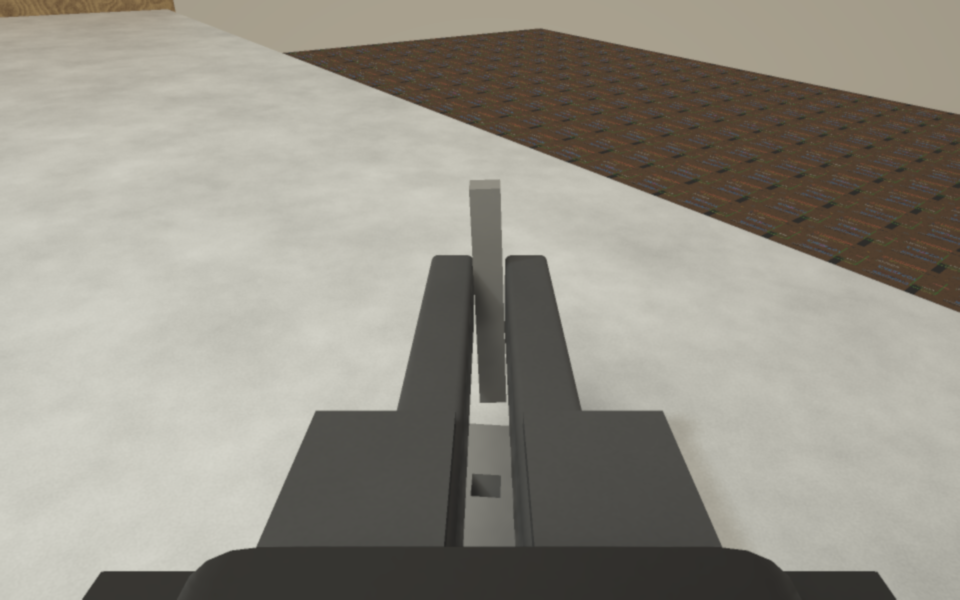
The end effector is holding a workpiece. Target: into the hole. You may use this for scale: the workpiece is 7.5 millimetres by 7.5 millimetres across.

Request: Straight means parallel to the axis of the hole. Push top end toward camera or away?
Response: toward
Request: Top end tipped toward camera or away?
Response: away
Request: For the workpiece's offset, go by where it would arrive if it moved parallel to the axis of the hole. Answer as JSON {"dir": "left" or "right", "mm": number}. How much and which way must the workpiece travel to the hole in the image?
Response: {"dir": "left", "mm": 1}
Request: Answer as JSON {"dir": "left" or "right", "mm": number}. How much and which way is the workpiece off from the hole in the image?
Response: {"dir": "right", "mm": 1}
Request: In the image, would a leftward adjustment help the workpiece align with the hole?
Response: Yes
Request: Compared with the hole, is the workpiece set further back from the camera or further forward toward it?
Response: Further back
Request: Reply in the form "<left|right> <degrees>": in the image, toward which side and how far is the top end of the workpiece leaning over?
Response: left 4
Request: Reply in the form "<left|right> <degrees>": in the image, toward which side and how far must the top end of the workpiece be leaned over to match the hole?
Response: right 4
